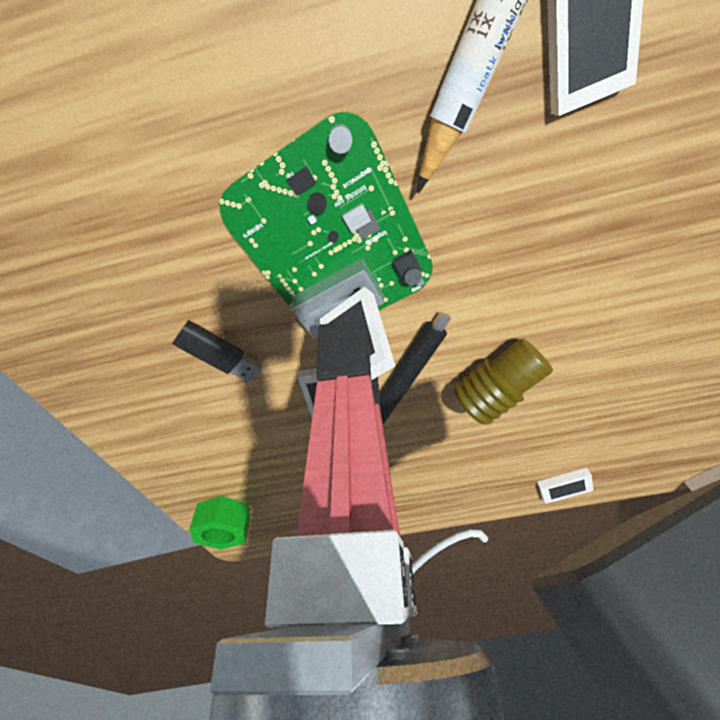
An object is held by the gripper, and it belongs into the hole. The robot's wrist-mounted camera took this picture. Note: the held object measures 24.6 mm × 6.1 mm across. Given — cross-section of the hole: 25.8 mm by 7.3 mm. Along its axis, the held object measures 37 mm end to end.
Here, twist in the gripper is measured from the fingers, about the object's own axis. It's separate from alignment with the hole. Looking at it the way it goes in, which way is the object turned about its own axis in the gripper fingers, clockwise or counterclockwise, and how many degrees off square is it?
27° counterclockwise

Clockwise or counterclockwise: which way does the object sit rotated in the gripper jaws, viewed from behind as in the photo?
Counterclockwise

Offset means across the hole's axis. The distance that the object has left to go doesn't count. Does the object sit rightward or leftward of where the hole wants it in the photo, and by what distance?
Rightward, 3.8 mm

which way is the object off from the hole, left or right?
right

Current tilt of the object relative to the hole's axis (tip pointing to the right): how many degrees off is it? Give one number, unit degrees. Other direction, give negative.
-8

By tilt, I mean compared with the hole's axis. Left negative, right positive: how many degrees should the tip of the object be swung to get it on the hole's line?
8°

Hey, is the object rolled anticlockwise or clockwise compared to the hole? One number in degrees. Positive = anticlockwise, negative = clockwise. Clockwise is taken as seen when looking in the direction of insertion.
11

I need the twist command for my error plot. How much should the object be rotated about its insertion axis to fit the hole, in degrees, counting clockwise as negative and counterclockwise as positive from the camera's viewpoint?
-11°

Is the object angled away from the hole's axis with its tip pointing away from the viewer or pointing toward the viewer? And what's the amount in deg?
Toward, 15 degrees

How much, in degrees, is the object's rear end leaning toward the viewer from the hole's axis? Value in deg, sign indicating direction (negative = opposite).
-15

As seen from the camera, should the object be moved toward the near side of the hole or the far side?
far

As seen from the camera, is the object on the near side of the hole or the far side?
near
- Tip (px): [346, 306]
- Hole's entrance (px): [337, 306]
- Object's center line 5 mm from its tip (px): [348, 315]
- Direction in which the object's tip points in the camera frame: [-0.19, -0.80, 0.57]
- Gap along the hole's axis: 3.9 mm
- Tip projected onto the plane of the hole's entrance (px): [345, 302]
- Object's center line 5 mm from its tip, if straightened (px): [346, 312]
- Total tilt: 17 degrees
